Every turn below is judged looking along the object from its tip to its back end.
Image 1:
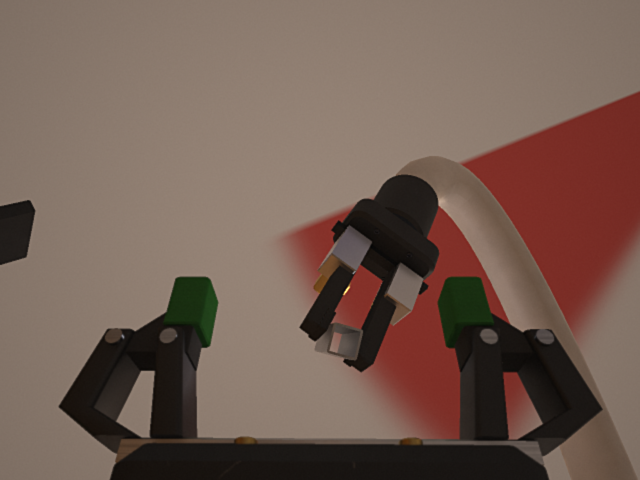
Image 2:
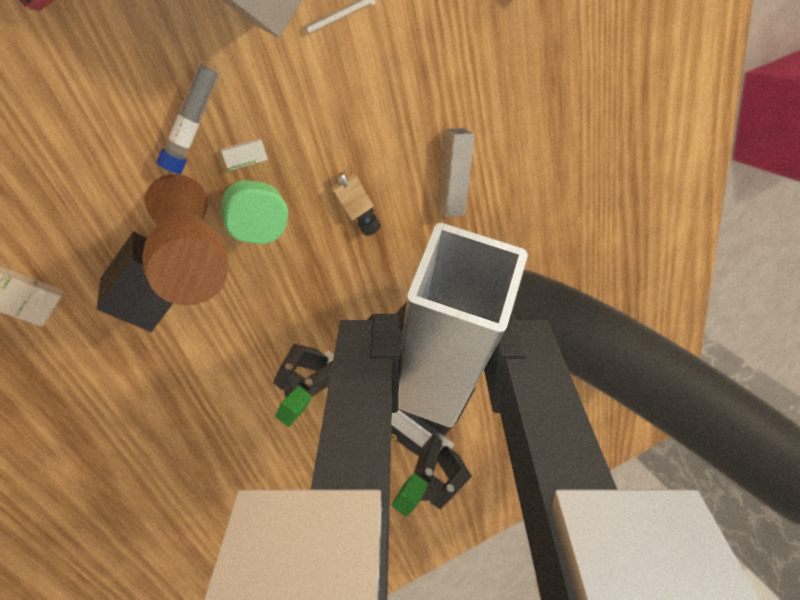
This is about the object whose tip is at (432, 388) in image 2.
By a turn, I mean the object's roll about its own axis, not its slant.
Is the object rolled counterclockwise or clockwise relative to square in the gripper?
Counterclockwise
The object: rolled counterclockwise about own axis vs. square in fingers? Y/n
Yes
